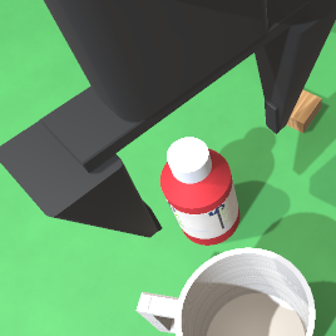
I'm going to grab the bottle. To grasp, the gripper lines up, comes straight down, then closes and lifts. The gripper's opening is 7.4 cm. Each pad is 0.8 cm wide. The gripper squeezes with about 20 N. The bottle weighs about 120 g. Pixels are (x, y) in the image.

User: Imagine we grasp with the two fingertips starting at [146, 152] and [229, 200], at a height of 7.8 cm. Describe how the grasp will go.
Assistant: It's held firmly, and lifts cleanly.
